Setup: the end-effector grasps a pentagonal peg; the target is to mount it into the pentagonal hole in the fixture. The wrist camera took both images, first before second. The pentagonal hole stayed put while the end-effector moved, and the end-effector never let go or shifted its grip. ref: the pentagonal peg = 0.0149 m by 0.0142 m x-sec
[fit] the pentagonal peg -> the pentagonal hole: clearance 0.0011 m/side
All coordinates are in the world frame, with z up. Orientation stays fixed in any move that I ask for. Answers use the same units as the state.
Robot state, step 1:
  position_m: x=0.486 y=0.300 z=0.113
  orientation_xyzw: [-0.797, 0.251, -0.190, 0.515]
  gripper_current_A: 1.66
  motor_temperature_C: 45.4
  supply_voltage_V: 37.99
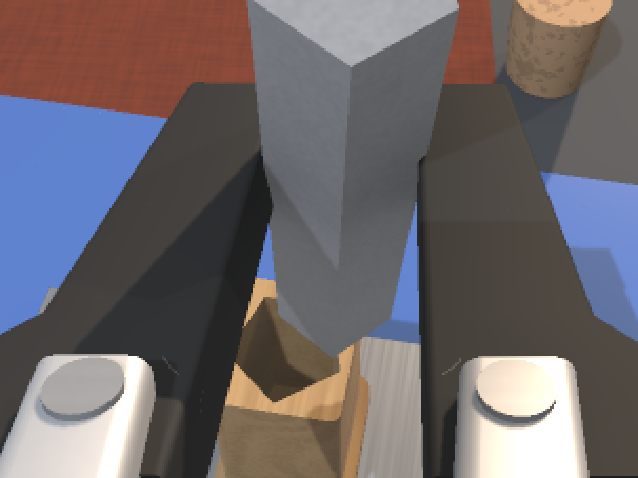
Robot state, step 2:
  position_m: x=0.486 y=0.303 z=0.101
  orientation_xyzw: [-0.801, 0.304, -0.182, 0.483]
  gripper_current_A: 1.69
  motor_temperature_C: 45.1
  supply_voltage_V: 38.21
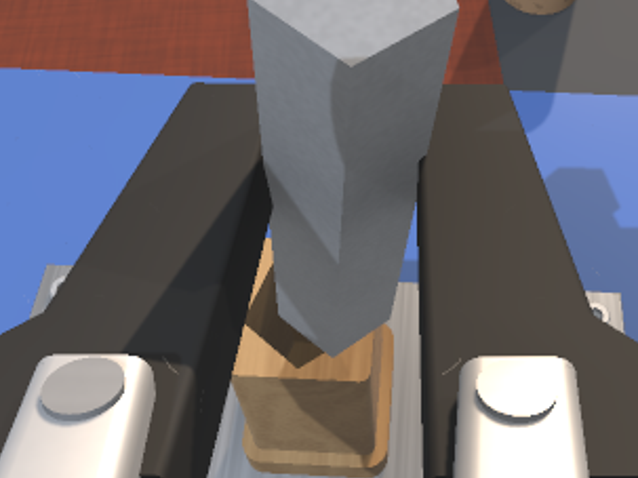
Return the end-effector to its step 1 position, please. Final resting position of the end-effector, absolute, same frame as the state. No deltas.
x=0.486 y=0.300 z=0.113
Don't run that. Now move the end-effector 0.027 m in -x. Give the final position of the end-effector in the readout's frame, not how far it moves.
x=0.459 y=0.303 z=0.101
